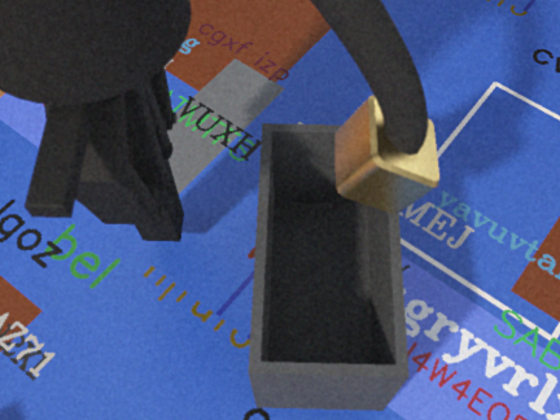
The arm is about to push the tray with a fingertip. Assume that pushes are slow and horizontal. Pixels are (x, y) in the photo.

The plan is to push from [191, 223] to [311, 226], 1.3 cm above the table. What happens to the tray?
It slides, and turns clockwise by about 25° (seen from above).
